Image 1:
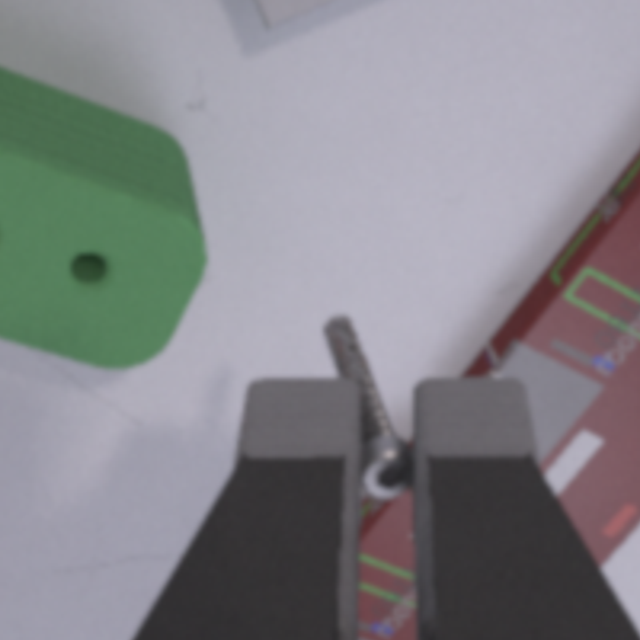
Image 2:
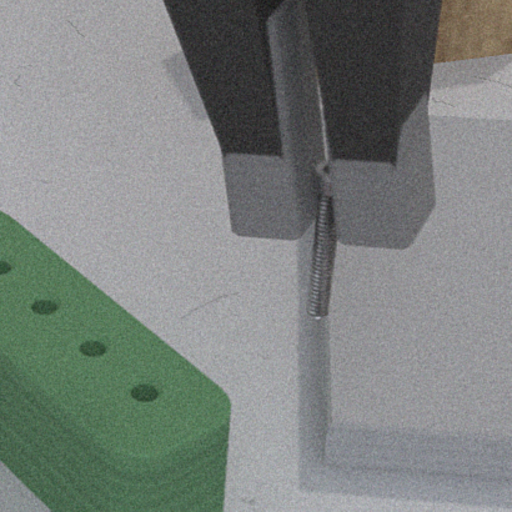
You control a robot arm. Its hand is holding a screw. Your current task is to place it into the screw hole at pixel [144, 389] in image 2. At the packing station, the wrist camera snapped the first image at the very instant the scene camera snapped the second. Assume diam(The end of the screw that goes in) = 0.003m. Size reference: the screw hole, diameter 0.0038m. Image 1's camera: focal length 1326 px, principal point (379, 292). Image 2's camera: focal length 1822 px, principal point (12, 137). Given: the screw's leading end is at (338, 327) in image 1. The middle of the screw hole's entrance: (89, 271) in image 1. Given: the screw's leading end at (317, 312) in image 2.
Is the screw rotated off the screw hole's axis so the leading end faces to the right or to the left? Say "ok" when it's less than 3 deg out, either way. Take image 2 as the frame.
ok

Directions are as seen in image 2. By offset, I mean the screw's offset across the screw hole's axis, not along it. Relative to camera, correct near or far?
Far

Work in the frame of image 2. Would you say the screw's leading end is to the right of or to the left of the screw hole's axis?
Right
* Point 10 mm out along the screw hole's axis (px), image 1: (91, 323)
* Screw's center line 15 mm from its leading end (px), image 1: (372, 424)
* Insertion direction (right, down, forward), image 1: [-0.21, -0.51, 0.83]
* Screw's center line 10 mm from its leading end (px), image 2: (324, 249)
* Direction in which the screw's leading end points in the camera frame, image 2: [0.01, 0.84, 0.54]
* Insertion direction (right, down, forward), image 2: [0.01, 0.84, 0.54]
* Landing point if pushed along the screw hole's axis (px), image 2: (305, 427)
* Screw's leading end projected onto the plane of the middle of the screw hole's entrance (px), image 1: (304, 228)
